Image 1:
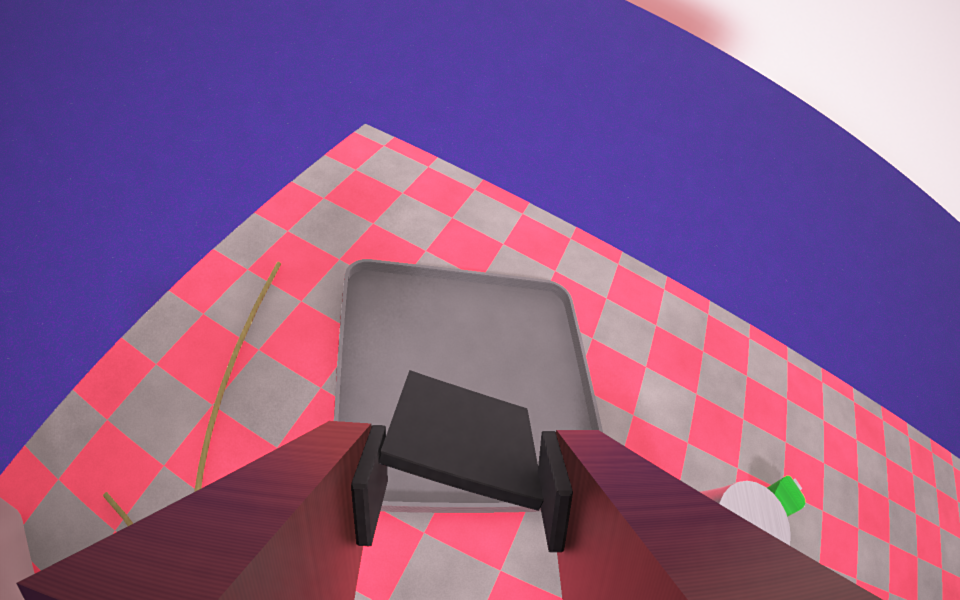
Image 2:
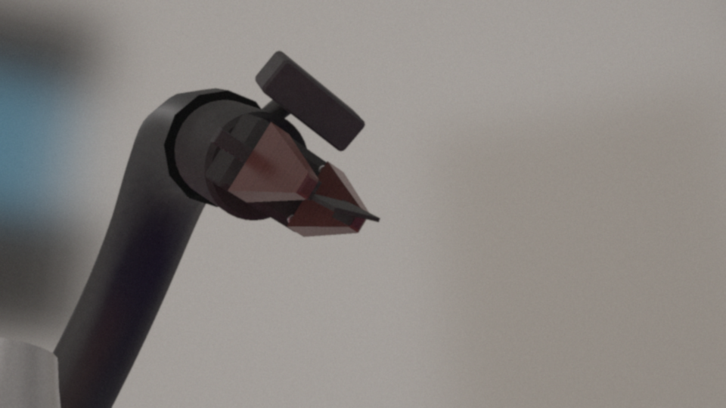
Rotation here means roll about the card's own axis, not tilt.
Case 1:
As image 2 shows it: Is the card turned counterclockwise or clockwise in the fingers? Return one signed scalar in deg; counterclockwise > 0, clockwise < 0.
+17.1
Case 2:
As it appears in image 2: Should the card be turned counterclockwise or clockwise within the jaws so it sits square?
clockwise
